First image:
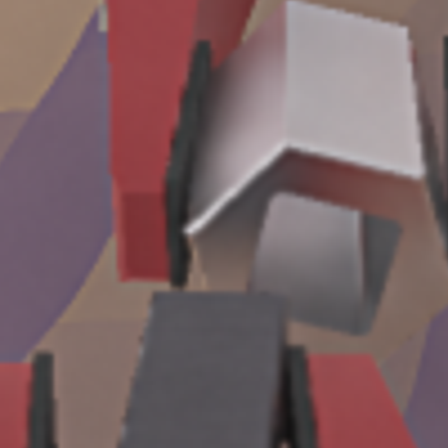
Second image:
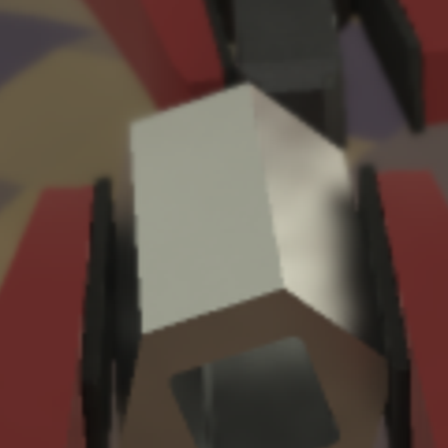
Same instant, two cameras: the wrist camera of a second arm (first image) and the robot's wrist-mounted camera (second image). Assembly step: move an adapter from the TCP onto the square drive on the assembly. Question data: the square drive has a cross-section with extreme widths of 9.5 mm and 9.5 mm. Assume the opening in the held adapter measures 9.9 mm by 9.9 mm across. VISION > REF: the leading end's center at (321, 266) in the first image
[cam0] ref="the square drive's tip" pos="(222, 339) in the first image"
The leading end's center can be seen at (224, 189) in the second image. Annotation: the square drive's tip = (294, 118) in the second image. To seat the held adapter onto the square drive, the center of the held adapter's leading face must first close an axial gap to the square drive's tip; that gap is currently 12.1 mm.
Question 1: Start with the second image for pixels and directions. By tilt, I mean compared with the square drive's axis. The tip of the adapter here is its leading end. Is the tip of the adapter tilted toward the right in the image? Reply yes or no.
no
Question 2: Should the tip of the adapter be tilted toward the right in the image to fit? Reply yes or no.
yes
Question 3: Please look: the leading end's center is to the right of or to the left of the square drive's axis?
Left
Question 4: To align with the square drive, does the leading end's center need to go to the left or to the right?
Right
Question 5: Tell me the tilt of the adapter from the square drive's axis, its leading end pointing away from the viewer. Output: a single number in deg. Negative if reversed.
-1
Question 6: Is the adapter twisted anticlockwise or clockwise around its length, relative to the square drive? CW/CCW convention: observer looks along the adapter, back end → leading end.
Anticlockwise
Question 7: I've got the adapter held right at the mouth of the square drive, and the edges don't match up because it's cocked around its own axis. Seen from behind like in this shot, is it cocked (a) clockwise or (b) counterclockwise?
b
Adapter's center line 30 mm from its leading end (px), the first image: (319, 117)
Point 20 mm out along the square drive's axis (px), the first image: (242, 218)
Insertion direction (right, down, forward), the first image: [-0.14, 0.44, -0.89]
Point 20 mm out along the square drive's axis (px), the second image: (306, 229)
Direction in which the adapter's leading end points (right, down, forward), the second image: [0.00, -0.47, 0.88]
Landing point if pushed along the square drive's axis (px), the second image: (222, 124)
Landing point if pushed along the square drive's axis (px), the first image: (314, 342)
